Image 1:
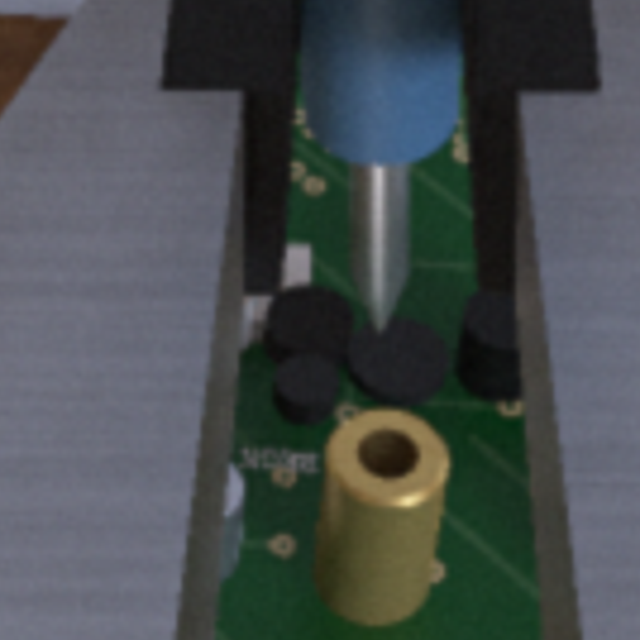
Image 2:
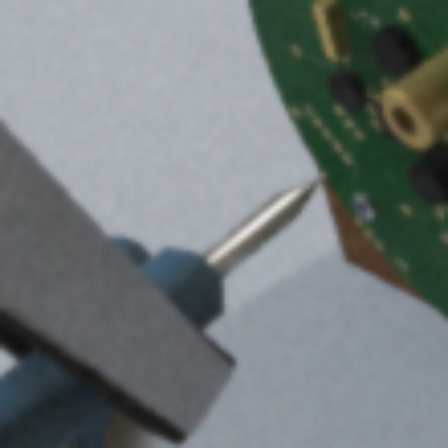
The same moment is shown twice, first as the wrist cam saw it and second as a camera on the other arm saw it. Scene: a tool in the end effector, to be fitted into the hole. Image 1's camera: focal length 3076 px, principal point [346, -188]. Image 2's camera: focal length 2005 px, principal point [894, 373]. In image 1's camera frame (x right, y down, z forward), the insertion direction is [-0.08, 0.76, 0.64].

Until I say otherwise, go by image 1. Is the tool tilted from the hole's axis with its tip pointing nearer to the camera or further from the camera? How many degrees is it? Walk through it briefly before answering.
If it were straight, the tool would be seen about 41° from end-on
It's seen about 40° from end-on
Its rear end leans 41 - 40 = 1° nearer to the camera, so its tip points further from the camera
So: further, 1 degree
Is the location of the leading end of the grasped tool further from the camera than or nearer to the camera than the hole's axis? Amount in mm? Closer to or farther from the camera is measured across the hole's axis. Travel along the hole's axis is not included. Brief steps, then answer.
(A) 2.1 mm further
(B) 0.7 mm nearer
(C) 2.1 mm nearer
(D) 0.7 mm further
Image 1: tip at [379, 328], hole at [388, 453]
Image 2: tip at [318, 180], hole at [404, 121]
Let g be the gap along the axis, d the offset away from image 1's camera, and s the offset to the right in image 1
s ≈ -1.7 mm
In image 1 it looks 8.0 mm out along the axis: 0.62 g + 0.78 d = 8.0
In image 2 it looks 12.4 mm out along the axis: 0.88 g + 0.35 d + 0.33 s = 12.4
Solving: g = 15.6 mm, d = -2.1 mm
So: C
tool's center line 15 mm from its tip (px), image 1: [380, 172]
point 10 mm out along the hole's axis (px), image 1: [400, 361]
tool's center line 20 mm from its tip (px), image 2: [196, 278]
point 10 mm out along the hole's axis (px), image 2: [345, 163]
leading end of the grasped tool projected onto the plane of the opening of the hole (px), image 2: [412, 113]
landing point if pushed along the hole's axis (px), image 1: [361, 474]
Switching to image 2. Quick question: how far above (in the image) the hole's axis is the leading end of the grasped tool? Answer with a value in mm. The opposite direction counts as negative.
0.2
